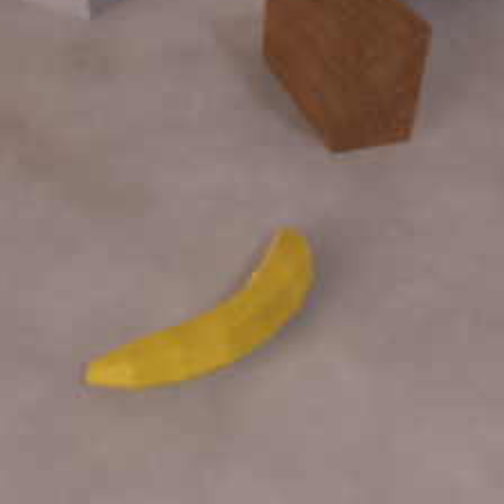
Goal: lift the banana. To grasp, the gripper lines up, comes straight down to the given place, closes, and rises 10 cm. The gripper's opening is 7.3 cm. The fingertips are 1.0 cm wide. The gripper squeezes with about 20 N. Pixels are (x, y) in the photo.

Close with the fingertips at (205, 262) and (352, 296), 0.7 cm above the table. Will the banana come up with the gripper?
Yes
